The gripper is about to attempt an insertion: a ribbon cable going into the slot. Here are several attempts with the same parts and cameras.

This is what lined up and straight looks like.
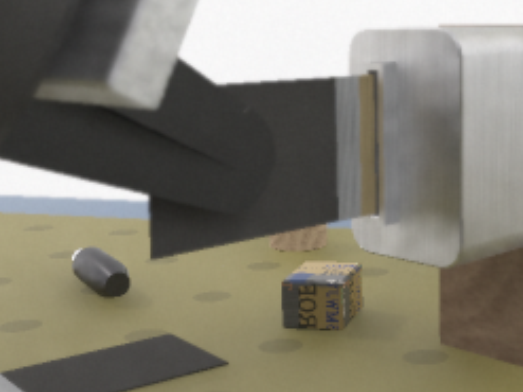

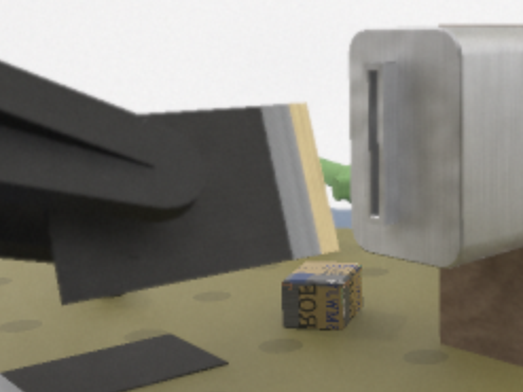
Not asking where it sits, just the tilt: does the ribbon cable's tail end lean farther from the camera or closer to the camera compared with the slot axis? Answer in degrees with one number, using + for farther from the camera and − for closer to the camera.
4

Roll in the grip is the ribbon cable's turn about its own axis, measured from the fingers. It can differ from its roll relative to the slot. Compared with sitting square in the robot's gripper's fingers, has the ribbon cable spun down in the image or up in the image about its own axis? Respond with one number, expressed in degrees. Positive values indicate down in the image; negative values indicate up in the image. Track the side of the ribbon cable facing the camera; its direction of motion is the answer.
26
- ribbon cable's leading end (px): x=321, y=176
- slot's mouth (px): x=373, y=144

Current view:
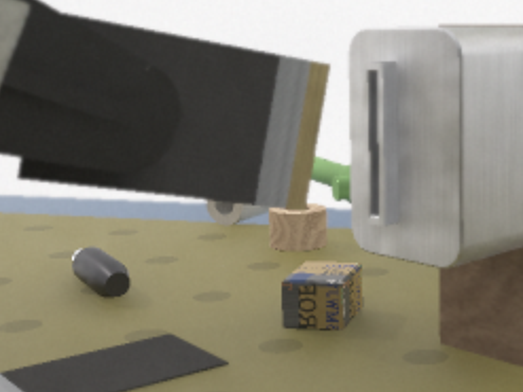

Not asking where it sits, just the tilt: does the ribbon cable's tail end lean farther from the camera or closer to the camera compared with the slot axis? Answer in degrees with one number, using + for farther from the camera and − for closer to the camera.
17

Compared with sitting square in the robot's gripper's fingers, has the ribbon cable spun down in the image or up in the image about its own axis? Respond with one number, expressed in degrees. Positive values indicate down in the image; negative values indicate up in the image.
-4
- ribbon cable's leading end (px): x=317, y=137
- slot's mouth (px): x=373, y=144

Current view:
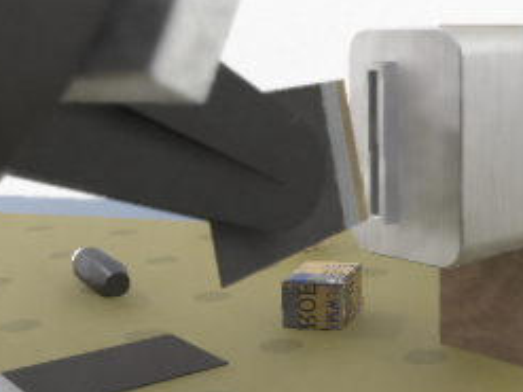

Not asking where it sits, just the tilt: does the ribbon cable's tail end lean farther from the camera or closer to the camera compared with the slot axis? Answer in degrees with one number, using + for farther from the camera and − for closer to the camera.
-21

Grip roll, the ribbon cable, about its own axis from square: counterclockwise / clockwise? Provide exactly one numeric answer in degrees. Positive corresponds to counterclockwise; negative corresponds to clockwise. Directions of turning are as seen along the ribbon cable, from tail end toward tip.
7
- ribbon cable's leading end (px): x=354, y=149
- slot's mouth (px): x=373, y=144

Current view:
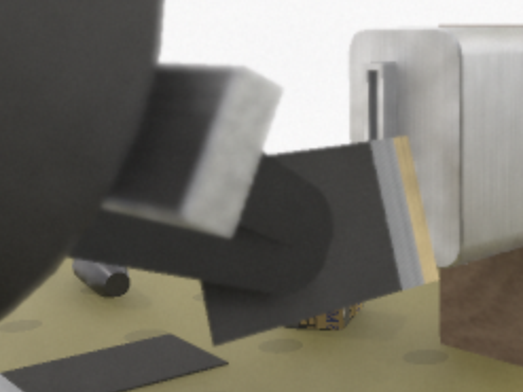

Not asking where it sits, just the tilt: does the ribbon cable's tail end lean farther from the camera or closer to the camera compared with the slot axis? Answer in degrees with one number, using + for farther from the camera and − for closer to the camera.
0

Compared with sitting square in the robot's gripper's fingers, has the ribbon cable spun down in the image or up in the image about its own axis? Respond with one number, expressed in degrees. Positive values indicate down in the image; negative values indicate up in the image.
-16
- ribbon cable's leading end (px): x=421, y=207
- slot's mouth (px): x=373, y=144

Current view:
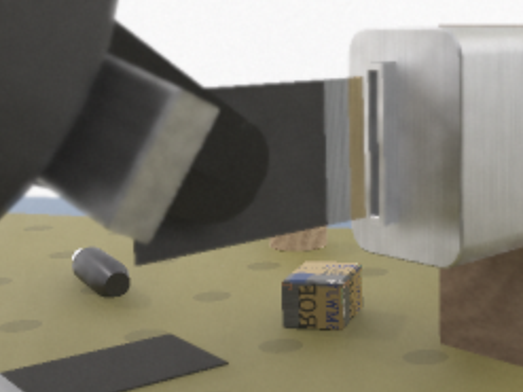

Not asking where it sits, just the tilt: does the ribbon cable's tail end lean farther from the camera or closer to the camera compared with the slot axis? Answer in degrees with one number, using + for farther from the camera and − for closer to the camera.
0

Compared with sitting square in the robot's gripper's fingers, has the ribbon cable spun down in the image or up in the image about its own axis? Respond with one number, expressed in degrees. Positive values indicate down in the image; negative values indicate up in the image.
-14
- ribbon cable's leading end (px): x=362, y=147
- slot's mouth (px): x=373, y=144
